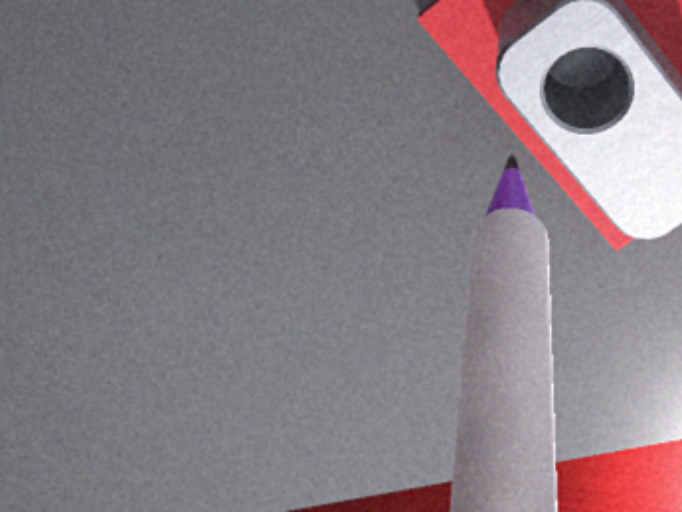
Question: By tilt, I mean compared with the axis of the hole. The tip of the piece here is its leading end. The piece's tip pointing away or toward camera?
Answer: toward

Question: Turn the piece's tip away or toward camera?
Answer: away

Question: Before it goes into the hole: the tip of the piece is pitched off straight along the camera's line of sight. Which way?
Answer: Toward the lens

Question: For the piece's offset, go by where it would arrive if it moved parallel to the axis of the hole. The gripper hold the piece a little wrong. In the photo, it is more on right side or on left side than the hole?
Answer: Left side

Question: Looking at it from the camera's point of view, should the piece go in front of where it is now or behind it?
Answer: front

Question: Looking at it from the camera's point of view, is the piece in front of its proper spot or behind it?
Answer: behind
